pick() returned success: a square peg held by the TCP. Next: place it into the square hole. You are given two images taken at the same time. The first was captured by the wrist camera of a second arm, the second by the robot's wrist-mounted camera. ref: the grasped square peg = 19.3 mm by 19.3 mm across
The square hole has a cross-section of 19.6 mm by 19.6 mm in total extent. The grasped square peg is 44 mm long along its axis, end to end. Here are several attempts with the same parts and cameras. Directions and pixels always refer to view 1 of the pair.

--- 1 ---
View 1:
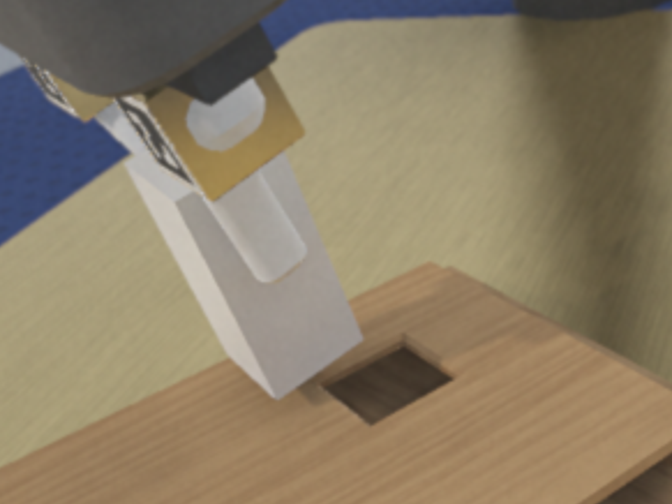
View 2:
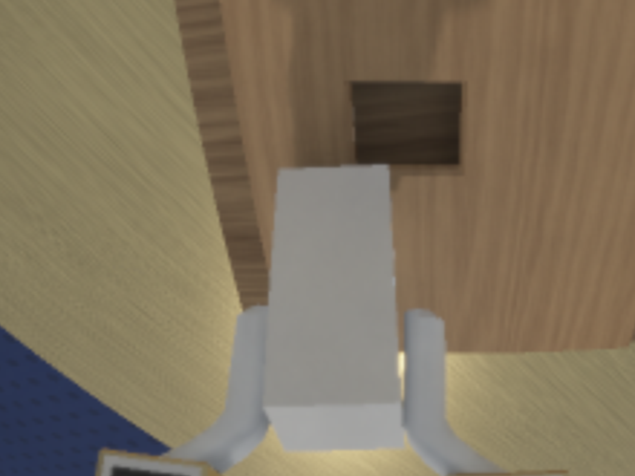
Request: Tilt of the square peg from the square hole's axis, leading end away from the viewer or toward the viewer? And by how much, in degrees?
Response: 8° away
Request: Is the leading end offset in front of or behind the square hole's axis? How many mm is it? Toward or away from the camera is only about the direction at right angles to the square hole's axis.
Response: 7.2 mm behind
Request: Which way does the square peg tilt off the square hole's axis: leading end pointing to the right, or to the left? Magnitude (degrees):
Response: 8° right

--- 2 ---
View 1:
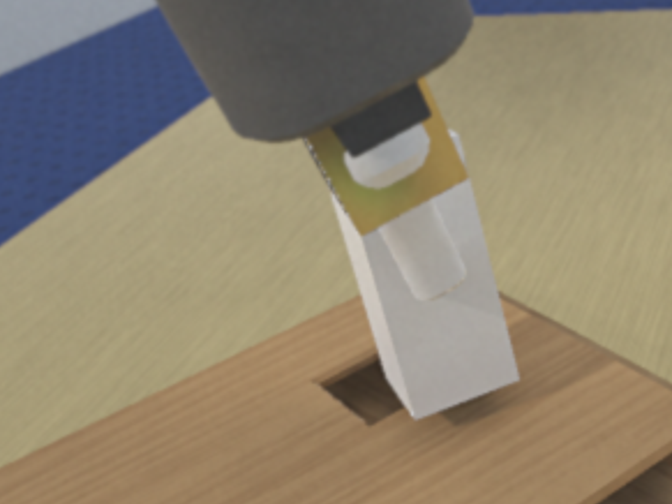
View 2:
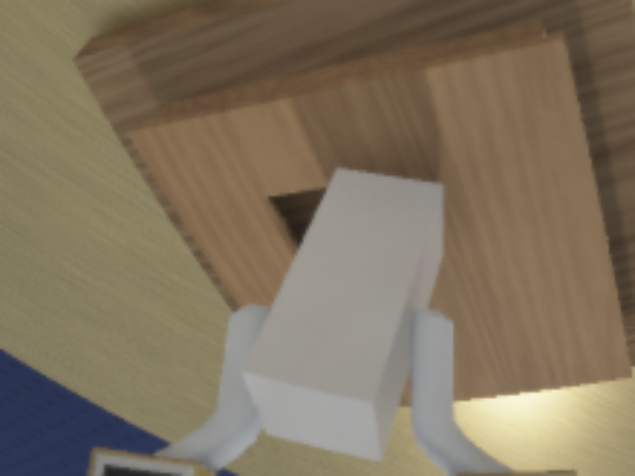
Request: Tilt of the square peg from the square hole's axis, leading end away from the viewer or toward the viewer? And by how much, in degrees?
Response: 8° toward
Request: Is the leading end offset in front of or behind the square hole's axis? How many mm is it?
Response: 11.0 mm in front
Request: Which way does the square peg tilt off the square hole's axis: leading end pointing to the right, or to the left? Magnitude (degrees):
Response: 4° right
